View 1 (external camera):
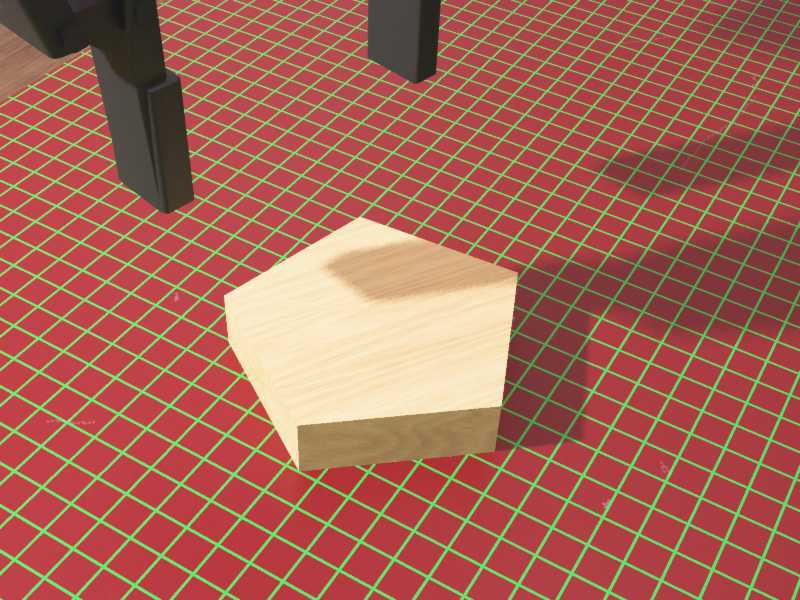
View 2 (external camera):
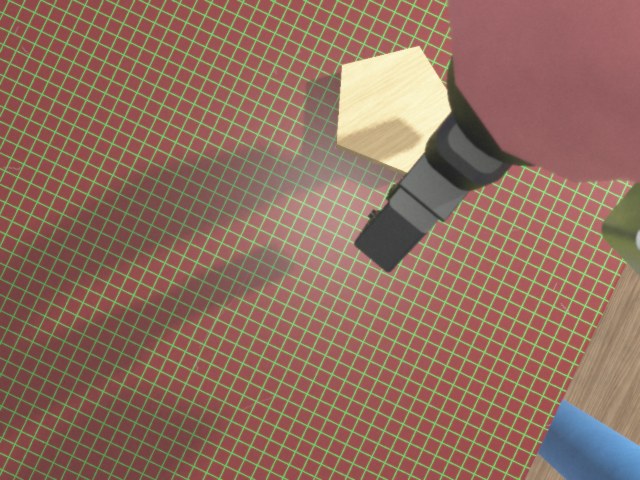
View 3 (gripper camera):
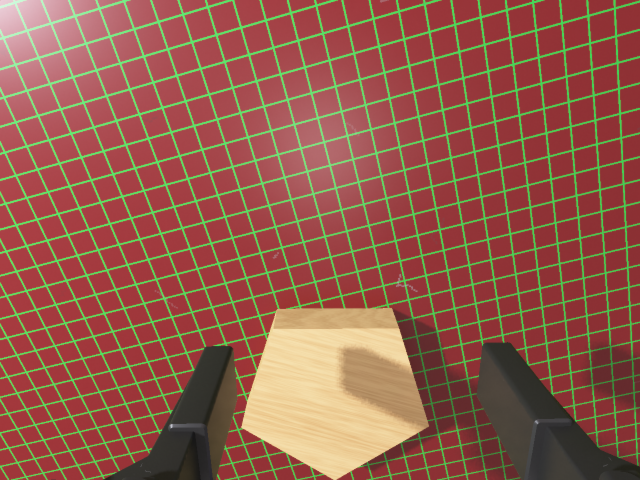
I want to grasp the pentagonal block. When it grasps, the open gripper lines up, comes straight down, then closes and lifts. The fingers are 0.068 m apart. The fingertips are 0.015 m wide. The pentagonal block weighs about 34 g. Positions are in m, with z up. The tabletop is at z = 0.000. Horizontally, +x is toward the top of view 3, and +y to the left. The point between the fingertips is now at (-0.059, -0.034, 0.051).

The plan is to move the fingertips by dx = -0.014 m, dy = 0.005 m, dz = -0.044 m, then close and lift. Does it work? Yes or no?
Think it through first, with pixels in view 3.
Open fingertips: (246, 336) and (422, 334)
Their height above the table: 0.006 m
Way in: clear.
The fingers overlap it by 0.010 m from their tips.
Width at the pads: 0.055 m
Once gripped, the pads press on it about 20° from head-on.
Weight: about 34 g
Center of mass: (334, 388), 0.023 m horizontally from the middle of where it's gripped
The pads can hold that.
Answer: Yes

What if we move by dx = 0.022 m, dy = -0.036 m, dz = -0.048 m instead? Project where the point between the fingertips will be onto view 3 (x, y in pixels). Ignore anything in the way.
(446, 243)

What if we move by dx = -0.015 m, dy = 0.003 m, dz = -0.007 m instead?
(343, 401)

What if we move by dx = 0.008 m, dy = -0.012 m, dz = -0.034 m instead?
(383, 293)

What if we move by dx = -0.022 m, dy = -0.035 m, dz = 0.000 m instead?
(473, 435)

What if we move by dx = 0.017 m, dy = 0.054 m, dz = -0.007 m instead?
(166, 303)

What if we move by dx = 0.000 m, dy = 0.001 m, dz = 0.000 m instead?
(355, 371)
